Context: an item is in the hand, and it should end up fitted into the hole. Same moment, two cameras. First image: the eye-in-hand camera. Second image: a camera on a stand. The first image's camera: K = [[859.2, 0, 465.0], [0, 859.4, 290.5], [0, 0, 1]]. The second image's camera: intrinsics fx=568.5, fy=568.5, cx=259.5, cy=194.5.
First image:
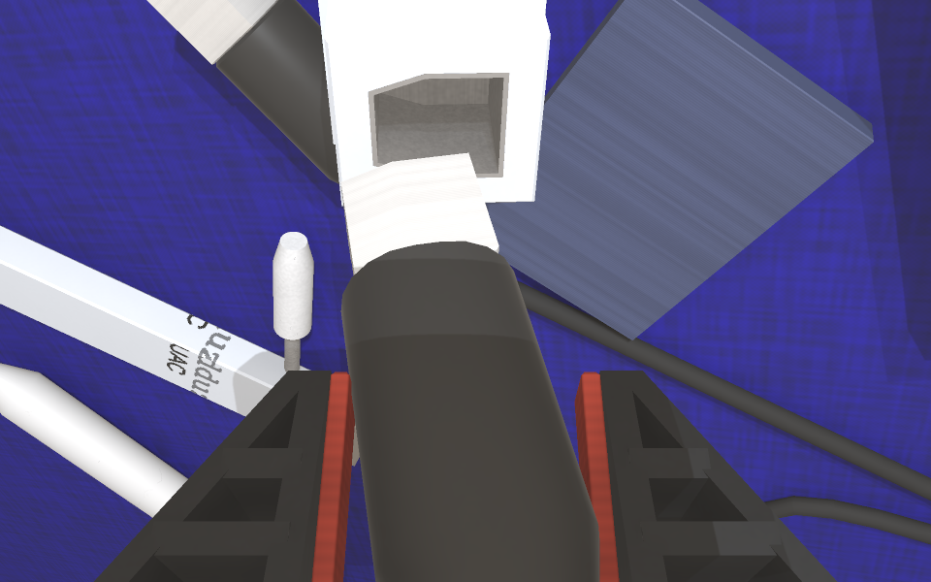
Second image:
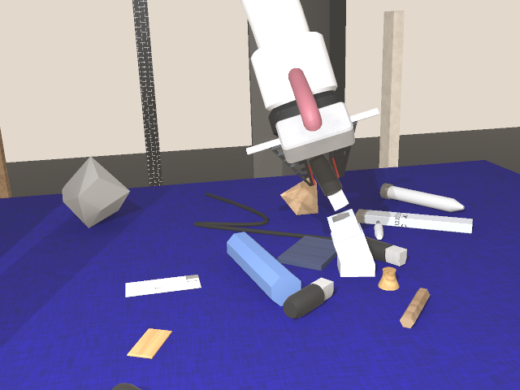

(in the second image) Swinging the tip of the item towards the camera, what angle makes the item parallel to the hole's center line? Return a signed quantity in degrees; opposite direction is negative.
-1

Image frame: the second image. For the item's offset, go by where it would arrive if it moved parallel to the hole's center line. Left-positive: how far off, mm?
-4.0 mm

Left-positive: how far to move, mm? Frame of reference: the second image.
4.0 mm

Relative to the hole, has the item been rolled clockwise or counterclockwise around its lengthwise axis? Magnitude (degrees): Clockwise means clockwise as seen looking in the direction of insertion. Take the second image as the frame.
counterclockwise, 1 deg

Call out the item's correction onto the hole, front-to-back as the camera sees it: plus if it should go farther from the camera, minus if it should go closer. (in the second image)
-4.3 mm

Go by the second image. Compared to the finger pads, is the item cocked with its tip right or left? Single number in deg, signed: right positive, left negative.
11

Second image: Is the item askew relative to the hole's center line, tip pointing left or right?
right

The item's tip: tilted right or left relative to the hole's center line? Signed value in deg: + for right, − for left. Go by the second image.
8
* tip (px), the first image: [406, 204]
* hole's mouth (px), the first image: [438, 128]
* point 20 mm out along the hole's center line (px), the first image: [446, 240]
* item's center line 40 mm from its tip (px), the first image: [477, 511]
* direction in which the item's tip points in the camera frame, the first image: [-0.19, -0.70, 0.68]
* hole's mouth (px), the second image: [340, 217]
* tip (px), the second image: [341, 205]
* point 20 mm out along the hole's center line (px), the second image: [333, 197]
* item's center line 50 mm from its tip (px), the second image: [316, 158]
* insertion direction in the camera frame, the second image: [0.36, 0.89, 0.27]
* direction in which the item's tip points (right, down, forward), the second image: [0.48, 0.85, 0.23]
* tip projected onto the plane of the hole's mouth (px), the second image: [344, 214]
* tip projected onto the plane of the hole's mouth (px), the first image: [406, 159]
